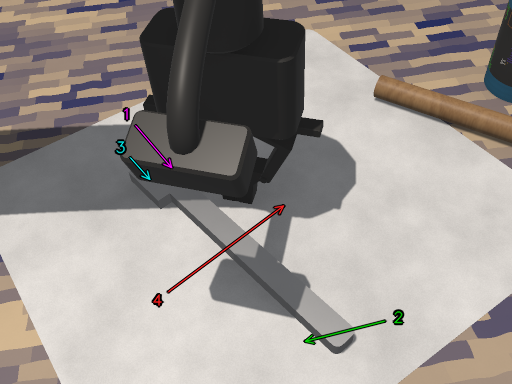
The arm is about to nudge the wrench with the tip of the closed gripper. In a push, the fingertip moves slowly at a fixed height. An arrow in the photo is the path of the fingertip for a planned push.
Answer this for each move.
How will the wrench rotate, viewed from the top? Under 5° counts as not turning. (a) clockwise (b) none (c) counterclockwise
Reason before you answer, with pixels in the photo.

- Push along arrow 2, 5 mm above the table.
Center of mass: (226, 233)
Path: (384, 321) to (305, 341)
Looking along the push, its line passes 89 mm left of the center of mass.
Pushing on the left turns it clockwise.
Answer: a
